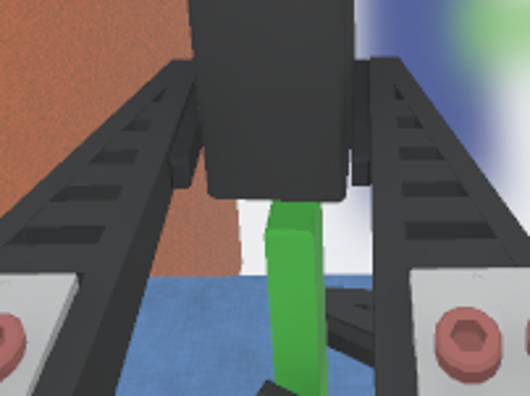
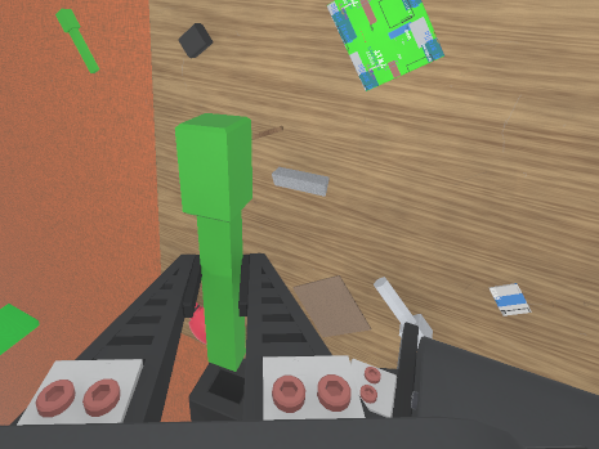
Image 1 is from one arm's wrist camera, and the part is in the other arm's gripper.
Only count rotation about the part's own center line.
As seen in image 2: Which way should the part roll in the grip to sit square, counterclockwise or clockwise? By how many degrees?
counterclockwise, 23°
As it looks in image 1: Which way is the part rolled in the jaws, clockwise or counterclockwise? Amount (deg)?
counterclockwise, 23°
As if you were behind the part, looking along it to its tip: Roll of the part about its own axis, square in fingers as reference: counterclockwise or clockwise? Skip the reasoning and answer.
clockwise
